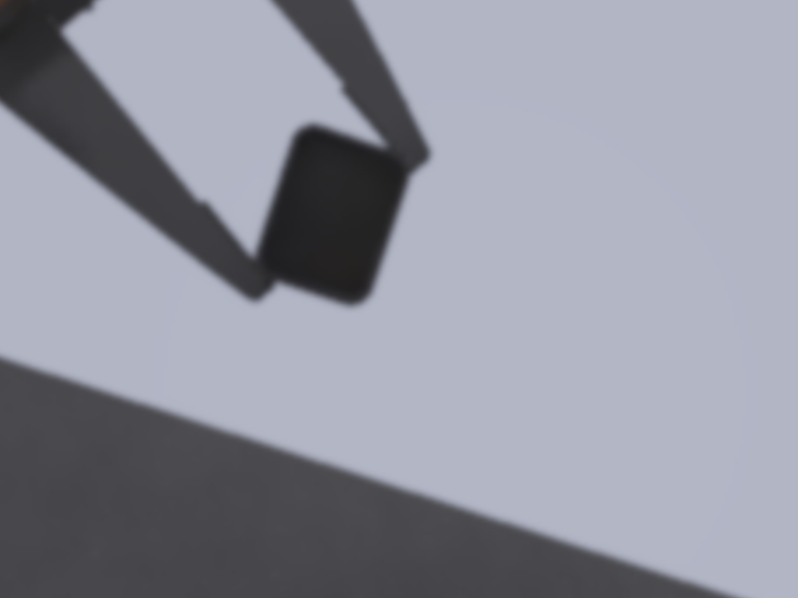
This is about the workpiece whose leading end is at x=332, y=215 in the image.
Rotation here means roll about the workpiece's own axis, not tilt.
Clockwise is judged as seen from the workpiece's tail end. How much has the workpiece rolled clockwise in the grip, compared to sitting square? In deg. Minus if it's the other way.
32

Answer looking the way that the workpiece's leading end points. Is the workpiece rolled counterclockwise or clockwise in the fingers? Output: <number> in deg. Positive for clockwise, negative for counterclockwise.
32
